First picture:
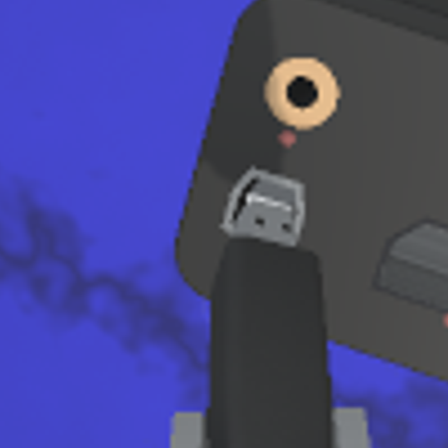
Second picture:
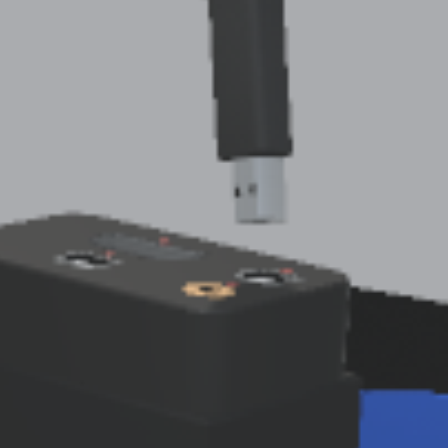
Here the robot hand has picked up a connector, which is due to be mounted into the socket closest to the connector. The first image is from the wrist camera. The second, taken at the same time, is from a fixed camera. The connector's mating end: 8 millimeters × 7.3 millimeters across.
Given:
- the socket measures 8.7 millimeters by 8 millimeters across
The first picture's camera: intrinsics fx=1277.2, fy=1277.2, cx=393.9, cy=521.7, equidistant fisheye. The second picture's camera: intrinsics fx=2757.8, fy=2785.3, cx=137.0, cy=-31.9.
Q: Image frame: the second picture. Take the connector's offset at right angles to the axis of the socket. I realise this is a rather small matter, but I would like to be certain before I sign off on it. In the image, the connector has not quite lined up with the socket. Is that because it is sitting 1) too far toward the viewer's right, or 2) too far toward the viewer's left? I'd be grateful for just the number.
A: 2
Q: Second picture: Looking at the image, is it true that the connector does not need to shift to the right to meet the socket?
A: No
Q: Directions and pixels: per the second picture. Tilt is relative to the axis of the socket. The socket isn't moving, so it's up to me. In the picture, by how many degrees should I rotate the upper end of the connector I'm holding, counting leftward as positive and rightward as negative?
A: -7°
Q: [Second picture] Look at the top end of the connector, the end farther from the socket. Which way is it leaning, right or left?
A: Left
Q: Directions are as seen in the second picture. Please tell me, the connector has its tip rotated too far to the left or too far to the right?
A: Too far to the right.
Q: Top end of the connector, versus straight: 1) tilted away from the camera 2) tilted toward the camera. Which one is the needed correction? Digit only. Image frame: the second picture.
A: 2
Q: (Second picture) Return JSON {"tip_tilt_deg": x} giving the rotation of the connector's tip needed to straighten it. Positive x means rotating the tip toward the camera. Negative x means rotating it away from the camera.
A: {"tip_tilt_deg": -17}
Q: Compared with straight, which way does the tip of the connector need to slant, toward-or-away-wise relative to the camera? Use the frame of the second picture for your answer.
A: Away from the camera
